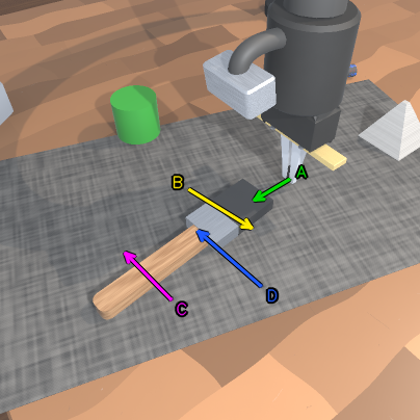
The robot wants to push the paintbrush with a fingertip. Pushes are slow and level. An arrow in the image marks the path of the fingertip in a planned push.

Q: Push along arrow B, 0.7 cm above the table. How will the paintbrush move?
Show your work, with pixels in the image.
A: The push goes from (189, 189) to (251, 227).
In the image, it goes mostly right.
The center of mass is at (199, 235).
The push's line passes above the center of mass.
Pushing right, above the center of mass, turns it clockwise.
Answer: It slides, and turns clockwise by about 30° (seen from above).
